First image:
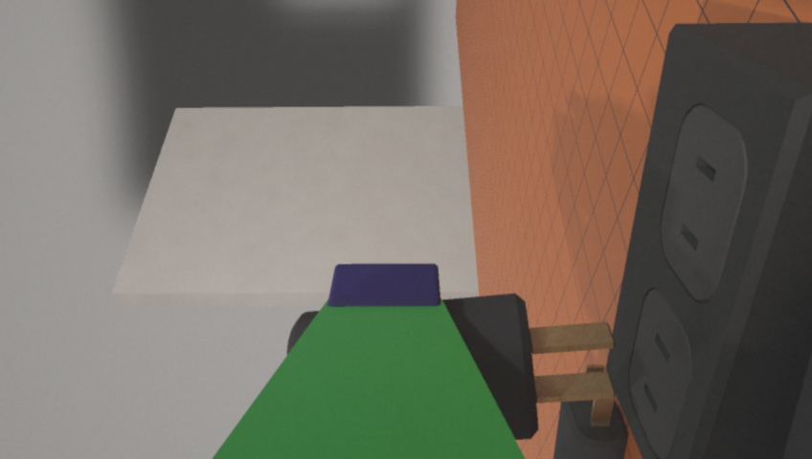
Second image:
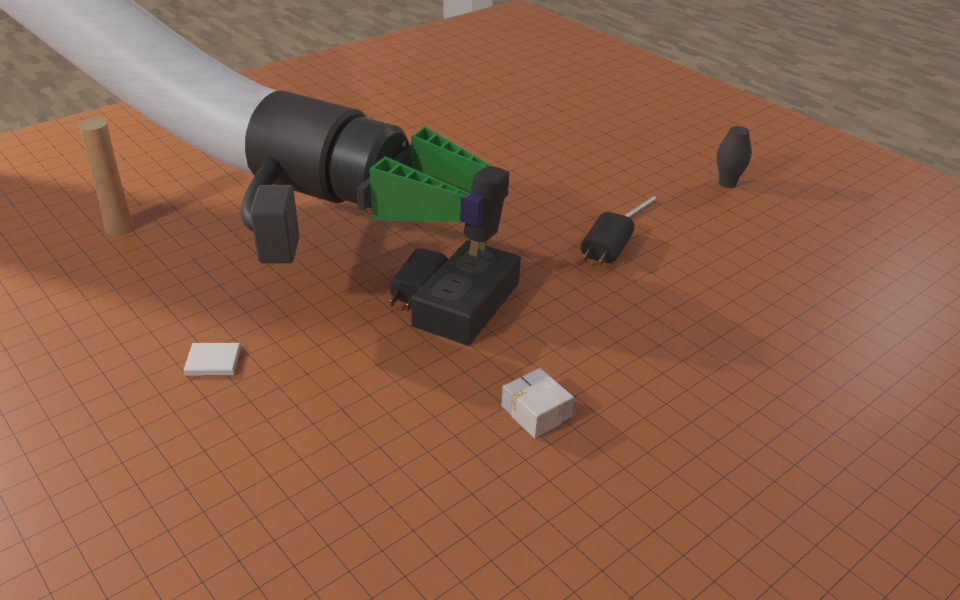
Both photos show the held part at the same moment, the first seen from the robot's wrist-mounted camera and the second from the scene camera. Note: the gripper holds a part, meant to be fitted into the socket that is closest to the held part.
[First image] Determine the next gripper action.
Swing the part's back end 4 deg toward the top of the picture and 9 deg to the near side, pivoting on its leading end. Shift the part 2.5 mm toward the bottom of the picture. Then slide it straight in.
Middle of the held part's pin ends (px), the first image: (612, 360)
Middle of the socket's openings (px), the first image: (656, 373)
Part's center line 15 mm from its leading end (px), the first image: (534, 365)
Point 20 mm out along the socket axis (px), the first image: (553, 373)
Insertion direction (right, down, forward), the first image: [1.00, -0.01, -0.01]
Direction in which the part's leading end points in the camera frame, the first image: [0.98, -0.11, -0.15]
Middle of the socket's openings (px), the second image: (475, 260)
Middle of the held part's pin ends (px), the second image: (476, 252)
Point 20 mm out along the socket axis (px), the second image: (476, 237)
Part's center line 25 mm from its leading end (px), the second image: (482, 221)
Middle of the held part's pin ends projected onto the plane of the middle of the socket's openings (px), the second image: (476, 262)
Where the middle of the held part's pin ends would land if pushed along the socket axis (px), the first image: (655, 359)
